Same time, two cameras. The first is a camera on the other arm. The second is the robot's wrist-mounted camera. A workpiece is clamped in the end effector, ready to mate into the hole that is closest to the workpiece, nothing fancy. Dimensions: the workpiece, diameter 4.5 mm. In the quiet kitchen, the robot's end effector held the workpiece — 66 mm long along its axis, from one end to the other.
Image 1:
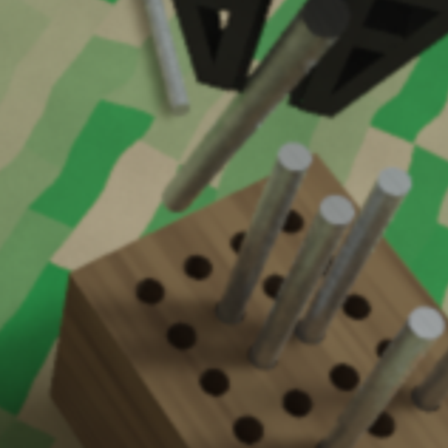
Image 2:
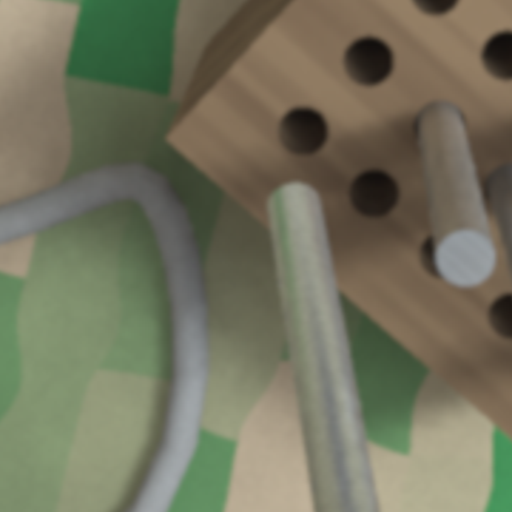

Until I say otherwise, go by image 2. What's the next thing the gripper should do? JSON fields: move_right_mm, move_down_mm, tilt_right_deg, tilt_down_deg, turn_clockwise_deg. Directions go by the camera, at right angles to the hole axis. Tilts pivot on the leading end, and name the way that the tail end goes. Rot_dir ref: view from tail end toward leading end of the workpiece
{"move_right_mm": 0.0, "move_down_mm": 0.2, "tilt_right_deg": -8, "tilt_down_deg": -19, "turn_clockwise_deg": 0}
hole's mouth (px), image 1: (149, 291)
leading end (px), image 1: (176, 197)
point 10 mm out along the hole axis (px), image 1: (159, 258)
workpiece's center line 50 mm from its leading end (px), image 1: (275, 76)
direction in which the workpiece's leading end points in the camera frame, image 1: [-0.10, 0.04, 0.99]
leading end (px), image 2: (293, 205)
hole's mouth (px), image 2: (303, 130)
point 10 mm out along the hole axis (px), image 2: (300, 157)
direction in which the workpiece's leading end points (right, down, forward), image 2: [-0.13, -0.54, 0.83]
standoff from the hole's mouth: 26.2 mm
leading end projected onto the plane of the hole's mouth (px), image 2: (302, 129)
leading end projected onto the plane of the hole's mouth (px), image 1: (150, 290)
